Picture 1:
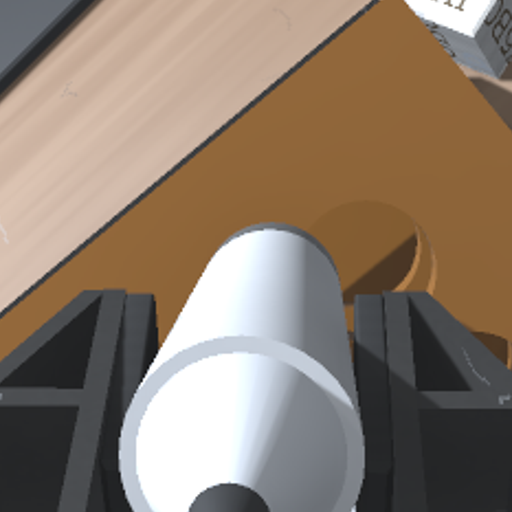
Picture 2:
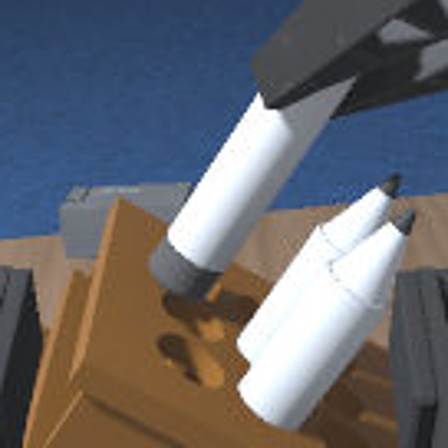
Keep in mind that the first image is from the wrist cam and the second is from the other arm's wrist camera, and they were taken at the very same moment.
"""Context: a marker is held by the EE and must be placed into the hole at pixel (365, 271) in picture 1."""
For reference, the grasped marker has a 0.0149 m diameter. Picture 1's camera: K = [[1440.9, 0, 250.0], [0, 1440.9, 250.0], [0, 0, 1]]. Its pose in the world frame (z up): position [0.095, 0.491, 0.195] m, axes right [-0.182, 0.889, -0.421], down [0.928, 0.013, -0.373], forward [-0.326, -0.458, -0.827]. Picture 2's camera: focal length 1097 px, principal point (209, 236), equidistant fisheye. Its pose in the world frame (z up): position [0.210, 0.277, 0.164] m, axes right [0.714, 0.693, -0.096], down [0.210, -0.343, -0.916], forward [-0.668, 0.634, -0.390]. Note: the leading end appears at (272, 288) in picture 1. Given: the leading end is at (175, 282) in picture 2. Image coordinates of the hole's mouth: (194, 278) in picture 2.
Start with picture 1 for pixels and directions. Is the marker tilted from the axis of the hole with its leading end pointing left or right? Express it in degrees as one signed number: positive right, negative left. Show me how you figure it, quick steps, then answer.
Leading end at (272, 288)
50 mm back along its center line: (255, 382)
If it were straight, that would be at (255, 382)
The difference has a component of 0.0 px left
At about 13.26 px/mm, that's 0.0 / 13.26 = 0.0 mm
Its back end leans asin(0.0 / 50) = 0° that way
So: 0
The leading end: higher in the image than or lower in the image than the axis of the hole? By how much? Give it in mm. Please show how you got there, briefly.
Leading end at (272, 288), hole at (365, 271)
Gap along the axis ≈ 0.7 mm
Pushed straight in, it lands at (272, 287)
Its miss has a component of 17.1 px down in the image
Scale that way ≈ 9.01 px/mm
Offset = 17.1 / 9.01 = 1.9 mm
So: lower, 1.9 mm
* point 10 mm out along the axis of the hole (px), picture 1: (368, 283)
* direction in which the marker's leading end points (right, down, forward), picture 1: [0.04, -0.11, 0.99]
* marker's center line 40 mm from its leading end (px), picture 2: (275, 132)
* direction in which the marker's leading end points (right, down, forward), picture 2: [-0.53, 0.78, 0.34]
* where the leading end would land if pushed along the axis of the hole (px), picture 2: (173, 284)
